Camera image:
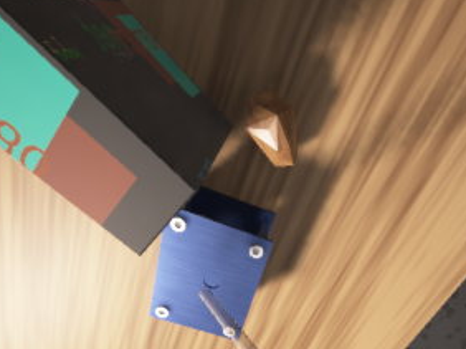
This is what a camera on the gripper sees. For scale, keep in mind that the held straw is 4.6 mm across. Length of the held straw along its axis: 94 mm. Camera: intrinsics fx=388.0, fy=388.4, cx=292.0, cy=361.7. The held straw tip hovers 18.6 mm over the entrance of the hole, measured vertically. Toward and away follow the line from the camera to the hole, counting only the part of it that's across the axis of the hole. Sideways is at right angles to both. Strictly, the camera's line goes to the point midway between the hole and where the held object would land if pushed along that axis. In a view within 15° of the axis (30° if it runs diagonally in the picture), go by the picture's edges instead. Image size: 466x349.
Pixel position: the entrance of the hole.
(211, 281)
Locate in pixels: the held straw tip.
(205, 293)
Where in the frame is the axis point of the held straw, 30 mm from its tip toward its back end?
(234, 330)
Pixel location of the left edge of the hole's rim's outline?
(203, 278)
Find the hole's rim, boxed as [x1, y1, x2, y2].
[203, 273, 220, 288]
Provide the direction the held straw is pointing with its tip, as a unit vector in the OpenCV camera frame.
[-0.48, -0.53, 0.70]
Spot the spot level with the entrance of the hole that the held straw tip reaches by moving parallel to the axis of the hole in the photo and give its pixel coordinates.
(212, 270)
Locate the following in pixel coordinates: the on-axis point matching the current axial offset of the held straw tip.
(204, 304)
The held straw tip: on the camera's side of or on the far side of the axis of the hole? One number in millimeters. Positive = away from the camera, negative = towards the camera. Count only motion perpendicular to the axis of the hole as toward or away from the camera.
-5.2
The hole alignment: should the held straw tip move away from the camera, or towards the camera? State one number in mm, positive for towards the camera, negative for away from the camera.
-5.2
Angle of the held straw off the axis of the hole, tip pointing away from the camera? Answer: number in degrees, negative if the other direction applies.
15
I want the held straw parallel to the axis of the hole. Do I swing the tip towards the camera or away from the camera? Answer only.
Towards
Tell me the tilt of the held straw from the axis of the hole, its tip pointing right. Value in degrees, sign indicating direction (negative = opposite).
-25
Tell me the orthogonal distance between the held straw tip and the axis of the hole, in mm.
5.3 mm
